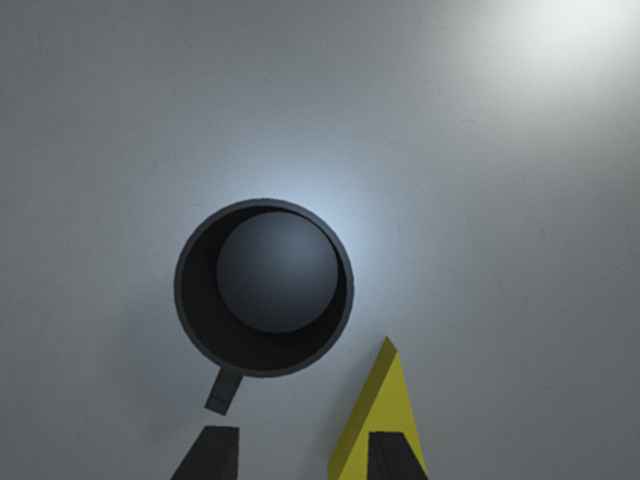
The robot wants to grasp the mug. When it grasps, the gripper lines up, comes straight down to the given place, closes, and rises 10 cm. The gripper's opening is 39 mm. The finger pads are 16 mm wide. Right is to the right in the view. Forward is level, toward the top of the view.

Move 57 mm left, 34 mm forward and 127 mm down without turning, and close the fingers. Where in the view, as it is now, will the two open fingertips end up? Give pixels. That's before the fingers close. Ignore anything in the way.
[176, 287] and [243, 290]

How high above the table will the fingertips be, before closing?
42 mm

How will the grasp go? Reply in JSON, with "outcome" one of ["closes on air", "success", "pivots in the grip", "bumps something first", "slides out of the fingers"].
{"outcome": "success"}
